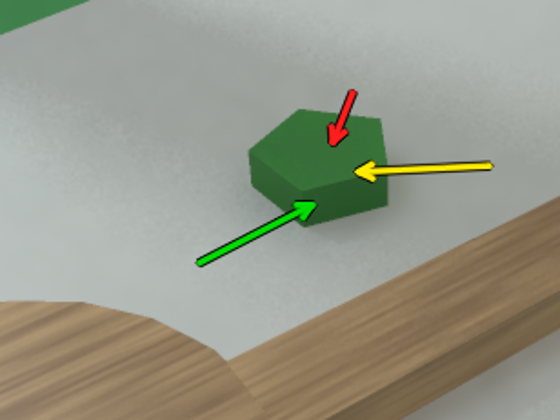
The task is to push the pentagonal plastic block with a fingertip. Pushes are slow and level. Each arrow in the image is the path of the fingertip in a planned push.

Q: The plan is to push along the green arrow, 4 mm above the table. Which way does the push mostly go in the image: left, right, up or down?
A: right

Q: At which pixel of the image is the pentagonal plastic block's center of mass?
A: (324, 164)

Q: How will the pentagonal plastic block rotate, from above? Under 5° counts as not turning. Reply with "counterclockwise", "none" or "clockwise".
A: counterclockwise
